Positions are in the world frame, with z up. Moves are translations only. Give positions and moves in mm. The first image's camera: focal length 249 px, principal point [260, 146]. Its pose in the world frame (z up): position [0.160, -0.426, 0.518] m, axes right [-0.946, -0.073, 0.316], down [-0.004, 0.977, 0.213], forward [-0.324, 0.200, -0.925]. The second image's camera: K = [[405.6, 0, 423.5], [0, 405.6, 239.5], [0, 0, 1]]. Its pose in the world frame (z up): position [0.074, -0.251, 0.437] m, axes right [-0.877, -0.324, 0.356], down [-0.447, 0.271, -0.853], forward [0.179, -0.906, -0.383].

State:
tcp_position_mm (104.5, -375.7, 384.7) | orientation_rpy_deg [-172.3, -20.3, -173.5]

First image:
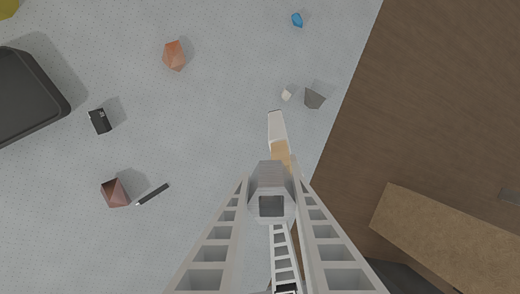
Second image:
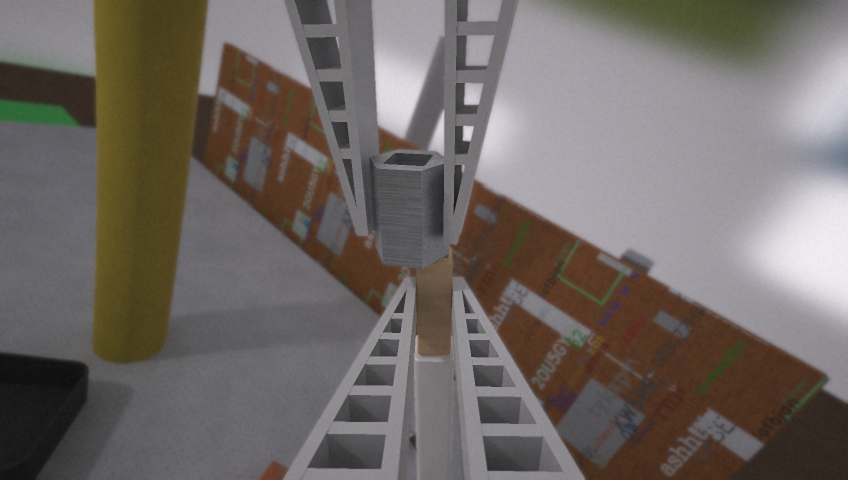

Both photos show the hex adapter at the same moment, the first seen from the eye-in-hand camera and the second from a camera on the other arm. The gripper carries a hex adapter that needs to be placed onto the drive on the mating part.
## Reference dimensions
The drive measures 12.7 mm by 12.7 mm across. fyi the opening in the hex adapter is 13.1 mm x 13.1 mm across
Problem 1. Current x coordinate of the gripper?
104.5 mm
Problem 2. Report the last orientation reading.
[-172.3, -20.3, -173.5]
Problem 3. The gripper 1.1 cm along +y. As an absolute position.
(104.5, -364.7, 384.7)
